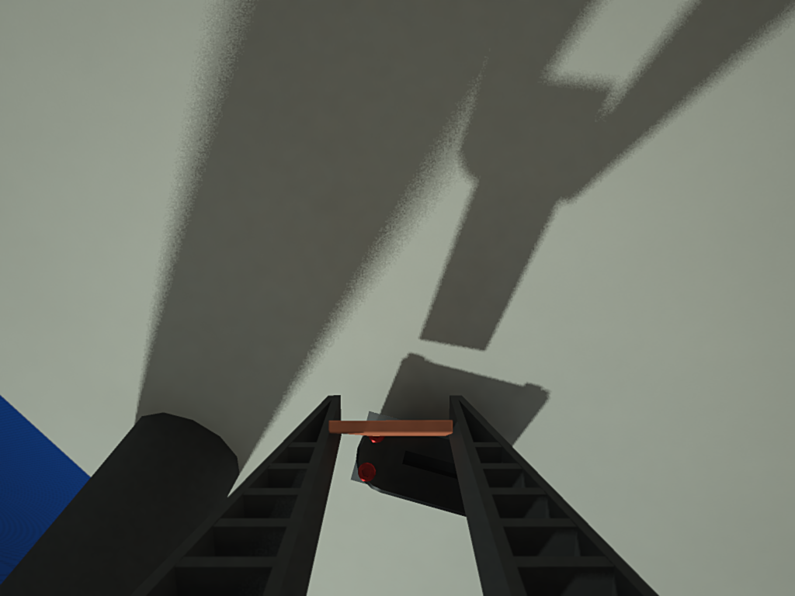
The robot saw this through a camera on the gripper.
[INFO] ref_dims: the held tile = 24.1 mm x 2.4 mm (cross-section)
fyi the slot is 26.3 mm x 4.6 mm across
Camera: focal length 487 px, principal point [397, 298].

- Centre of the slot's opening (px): [440, 467]
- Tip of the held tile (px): [408, 432]
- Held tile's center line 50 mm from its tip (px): [398, 429]
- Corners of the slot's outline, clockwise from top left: [405, 450], [479, 470], [476, 484], [402, 463]
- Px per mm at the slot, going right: 2.9
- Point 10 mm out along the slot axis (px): [442, 469]
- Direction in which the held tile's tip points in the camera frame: [0.07, 0.28, 0.96]
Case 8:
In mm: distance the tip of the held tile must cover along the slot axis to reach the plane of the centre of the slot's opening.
Hard to tell from nearly end-on: about 3 to 22 mm. A side view would help.
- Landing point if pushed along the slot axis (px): [408, 432]
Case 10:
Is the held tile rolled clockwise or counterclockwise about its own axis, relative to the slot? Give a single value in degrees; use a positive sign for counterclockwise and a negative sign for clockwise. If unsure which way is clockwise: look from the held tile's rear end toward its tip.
14.7
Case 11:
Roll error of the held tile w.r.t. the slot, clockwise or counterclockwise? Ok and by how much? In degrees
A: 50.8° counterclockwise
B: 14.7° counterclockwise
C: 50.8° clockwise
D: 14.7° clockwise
B
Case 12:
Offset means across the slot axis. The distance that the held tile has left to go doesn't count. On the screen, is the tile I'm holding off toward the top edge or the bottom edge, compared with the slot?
top
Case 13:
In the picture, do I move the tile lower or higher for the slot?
Move it lower in the picture.
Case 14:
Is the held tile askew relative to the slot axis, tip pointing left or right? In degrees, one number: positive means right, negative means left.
3.0
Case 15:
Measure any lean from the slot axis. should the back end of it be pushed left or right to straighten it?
right
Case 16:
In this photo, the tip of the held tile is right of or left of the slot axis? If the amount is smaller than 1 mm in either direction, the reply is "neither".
Left
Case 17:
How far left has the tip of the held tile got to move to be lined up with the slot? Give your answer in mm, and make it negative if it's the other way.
-11.0
